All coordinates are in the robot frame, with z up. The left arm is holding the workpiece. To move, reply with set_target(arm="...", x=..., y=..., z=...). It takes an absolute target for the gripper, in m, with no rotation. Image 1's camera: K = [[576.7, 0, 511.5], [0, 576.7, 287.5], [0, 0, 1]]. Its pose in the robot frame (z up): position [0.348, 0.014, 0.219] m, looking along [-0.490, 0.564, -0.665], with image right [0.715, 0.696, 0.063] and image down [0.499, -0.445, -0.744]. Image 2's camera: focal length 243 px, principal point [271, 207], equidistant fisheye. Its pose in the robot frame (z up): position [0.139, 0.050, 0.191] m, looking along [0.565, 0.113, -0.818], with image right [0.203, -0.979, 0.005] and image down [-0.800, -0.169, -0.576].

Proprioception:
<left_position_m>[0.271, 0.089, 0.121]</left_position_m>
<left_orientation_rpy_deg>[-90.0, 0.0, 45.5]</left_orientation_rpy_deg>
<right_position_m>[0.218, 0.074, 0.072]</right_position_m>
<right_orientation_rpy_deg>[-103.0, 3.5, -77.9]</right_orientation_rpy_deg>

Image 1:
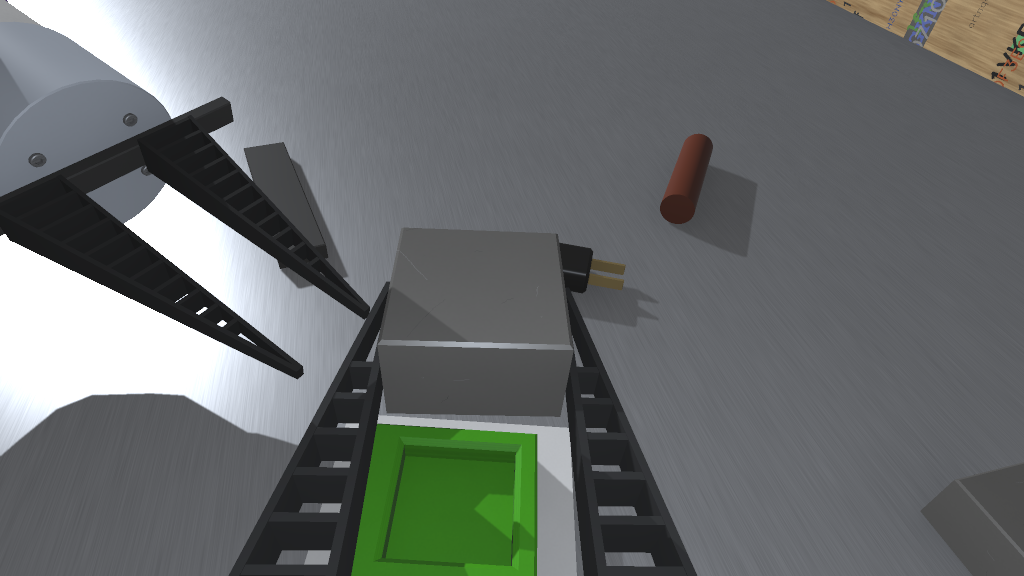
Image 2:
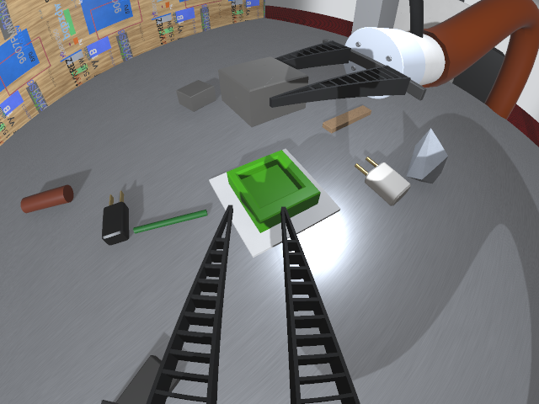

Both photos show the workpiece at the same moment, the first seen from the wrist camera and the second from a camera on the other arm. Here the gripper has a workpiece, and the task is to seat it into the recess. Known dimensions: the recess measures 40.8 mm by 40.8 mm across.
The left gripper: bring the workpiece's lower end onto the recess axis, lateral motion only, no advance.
set_target(arm="left", x=0.268, y=0.084, z=0.121)
